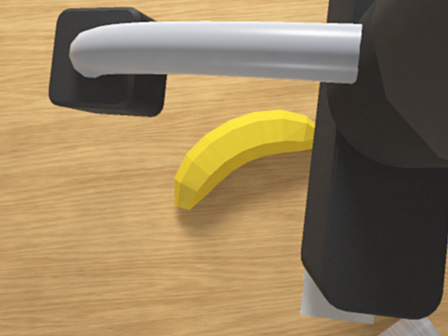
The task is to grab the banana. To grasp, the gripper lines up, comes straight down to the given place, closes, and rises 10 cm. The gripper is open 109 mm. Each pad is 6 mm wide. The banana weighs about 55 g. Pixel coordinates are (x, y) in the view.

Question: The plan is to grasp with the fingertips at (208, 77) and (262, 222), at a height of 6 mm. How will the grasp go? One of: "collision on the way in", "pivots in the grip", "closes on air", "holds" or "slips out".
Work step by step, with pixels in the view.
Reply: Way in: clear.
The fingers overlap it by 21 mm from their tips.
Width at the pads: 32 mm
Once gripped, the pads press on it about 5° from head-on.
Weight: about 55 g
Center of mass: (241, 148), 9 mm horizontally from the middle of where it's gripped
The pads can hold that.
Answer: holds
